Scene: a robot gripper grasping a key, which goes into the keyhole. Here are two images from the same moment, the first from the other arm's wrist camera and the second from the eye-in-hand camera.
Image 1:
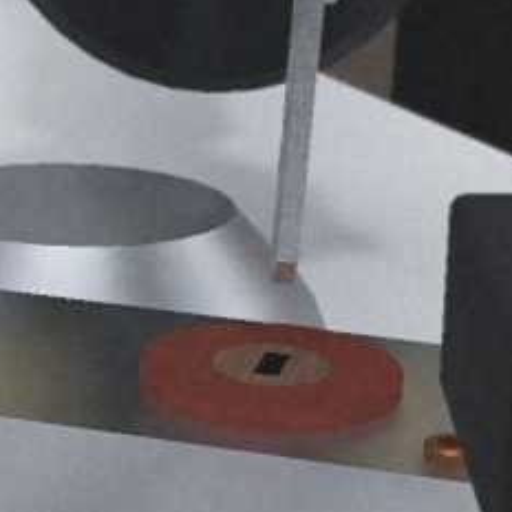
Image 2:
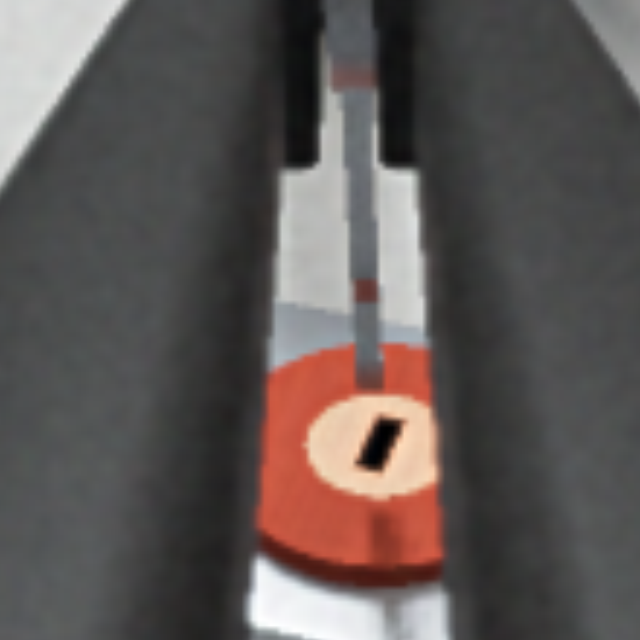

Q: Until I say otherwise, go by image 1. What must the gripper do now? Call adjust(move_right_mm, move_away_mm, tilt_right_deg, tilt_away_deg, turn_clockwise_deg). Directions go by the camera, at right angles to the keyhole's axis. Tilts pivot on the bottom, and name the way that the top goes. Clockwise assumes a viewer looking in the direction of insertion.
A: adjust(-0.5, -2.8, -2, 0, 18)
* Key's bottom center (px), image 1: (281, 280)
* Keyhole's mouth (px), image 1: (271, 364)
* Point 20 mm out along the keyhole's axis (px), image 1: (282, 175)
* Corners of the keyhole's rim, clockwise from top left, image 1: (266, 352), (291, 355), (277, 376), (251, 373)
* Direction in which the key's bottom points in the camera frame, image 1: [-0.08, 0.96, 0.26]
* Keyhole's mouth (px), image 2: (380, 443)
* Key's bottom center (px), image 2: (370, 385)
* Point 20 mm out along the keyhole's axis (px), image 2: (379, 240)
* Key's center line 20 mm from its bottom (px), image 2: (359, 168)
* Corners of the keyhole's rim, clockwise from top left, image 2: (377, 414), (406, 420), (383, 474), (352, 468)
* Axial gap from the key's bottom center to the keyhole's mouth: 8.2 mm
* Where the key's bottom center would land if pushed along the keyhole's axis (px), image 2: (370, 466)
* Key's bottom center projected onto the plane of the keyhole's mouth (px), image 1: (276, 355)
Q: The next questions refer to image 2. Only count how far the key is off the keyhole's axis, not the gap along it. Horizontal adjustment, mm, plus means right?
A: 0.8 mm
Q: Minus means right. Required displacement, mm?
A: -0.8 mm
